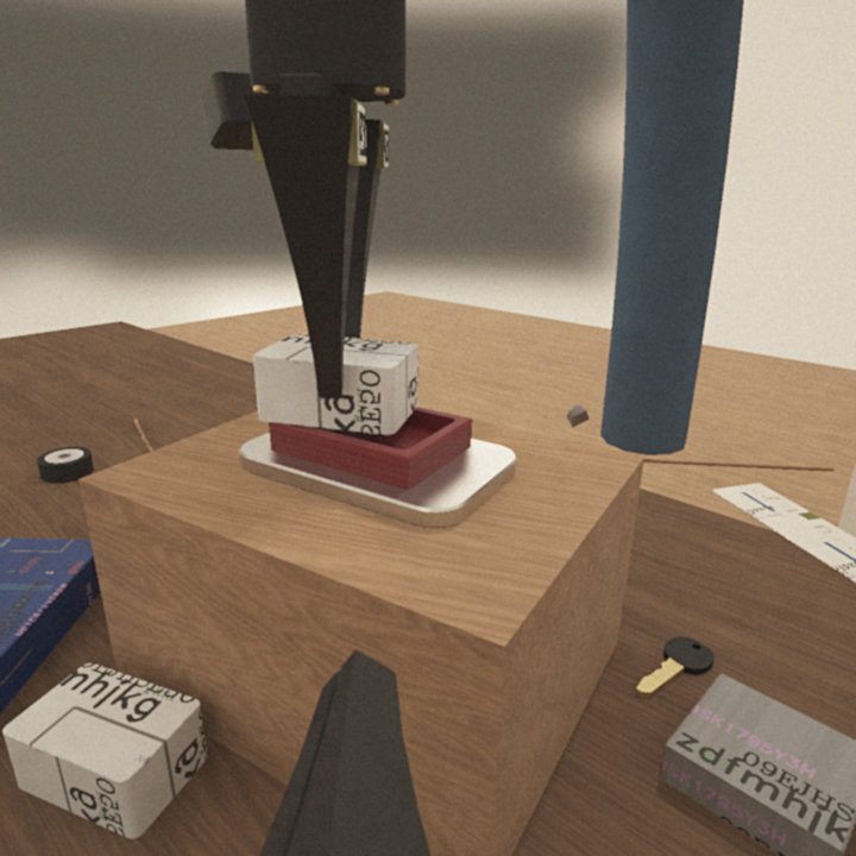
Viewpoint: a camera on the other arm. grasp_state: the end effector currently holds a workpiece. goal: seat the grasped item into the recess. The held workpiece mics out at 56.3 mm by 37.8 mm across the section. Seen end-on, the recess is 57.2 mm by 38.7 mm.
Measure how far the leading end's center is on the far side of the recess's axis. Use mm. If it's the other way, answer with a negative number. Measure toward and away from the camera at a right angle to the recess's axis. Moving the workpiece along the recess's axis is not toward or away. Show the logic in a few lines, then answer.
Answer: Leading end at (341, 411), recess at (371, 419)
Gap along the axis ≈ 0.3 mm
Pushed straight in, it lands at (341, 412)
Its miss has a component of 7.7 px away from the camera
Scale that way ≈ 0.85 px/mm
Offset = 7.7 / 0.85 = 9.1 mm
So: 9.1
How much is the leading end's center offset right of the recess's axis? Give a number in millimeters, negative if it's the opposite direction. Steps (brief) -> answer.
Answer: Leading end at (341, 411), recess at (371, 419)
Gap along the axis ≈ 0.3 mm
Pushed straight in, it lands at (341, 412)
Its miss has a component of 30.5 px left
Scale that way ≈ 2.5 px/mm
Offset = 30.5 / 2.5 = 12.2 mm
So: -12.2
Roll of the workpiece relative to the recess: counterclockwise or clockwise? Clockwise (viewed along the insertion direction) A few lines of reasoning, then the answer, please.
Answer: Across its leading end, its midline runs from (277, 405) to (407, 418)
Matched to the recess, that would run from (289, 399) to (398, 425)
So it's rolled about 17° counterclockwise
So: Counterclockwise
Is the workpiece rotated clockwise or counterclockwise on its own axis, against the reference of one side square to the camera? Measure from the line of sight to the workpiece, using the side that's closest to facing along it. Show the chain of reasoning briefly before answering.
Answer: Across its leading end, its midline runs from (277, 405) to (407, 418)
Square to the camera, that would run from (270, 414) to (409, 409)
So it's rolled about 22° clockwise
So: Clockwise
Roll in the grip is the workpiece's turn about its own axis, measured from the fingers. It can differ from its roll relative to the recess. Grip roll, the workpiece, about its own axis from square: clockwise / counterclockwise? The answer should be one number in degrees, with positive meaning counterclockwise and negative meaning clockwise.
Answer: -12
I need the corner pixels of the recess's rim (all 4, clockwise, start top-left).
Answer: (283, 419), (344, 394), (458, 419), (405, 451)
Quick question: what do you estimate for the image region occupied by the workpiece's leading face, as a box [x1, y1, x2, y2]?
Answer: [255, 391, 419, 436]
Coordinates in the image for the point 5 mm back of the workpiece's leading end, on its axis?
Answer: (340, 400)
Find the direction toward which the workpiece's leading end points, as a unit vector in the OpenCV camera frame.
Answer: [-0.01, 0.93, 0.37]
